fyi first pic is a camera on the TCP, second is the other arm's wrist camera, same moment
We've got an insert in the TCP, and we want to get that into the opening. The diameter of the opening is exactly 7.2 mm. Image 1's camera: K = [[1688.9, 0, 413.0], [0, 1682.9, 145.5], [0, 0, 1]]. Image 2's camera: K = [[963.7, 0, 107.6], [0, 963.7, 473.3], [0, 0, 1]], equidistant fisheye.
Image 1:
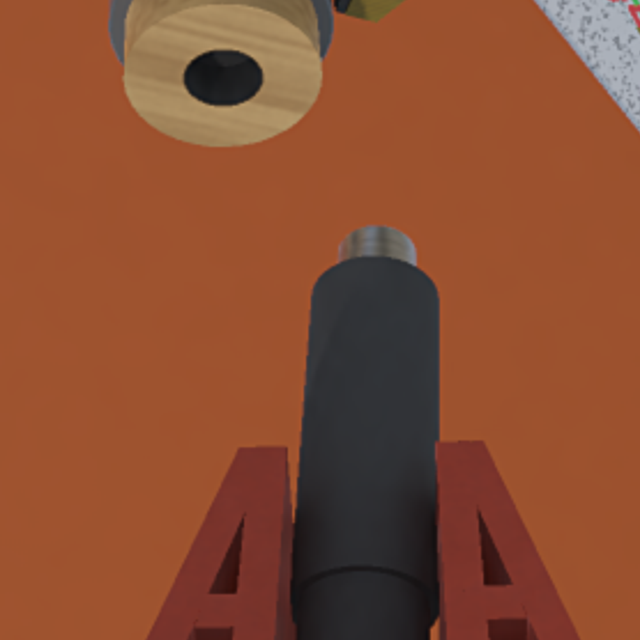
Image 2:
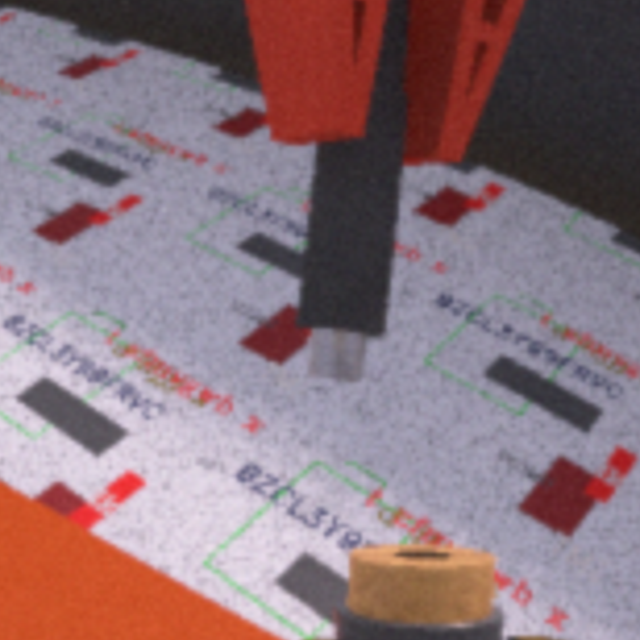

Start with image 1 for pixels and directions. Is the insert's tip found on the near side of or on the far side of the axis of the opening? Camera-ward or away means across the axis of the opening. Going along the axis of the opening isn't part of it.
Far side
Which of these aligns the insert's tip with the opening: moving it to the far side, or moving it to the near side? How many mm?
1.5 mm to the near side
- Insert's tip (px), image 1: (377, 251)
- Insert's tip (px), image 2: (333, 379)
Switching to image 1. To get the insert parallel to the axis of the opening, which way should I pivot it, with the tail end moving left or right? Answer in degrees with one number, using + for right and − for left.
6
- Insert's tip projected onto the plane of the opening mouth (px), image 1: (358, 81)
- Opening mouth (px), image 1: (223, 78)
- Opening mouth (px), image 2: (422, 554)
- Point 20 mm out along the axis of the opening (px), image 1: (228, 247)
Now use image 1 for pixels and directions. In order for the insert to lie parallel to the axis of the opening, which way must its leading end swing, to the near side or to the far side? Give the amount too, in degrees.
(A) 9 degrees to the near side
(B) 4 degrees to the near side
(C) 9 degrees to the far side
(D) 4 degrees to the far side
B
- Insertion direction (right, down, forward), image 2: [0.00, 1.00, 0.07]
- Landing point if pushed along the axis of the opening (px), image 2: (330, 559)
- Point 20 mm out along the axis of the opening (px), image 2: (426, 385)
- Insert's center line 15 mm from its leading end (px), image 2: (349, 249)
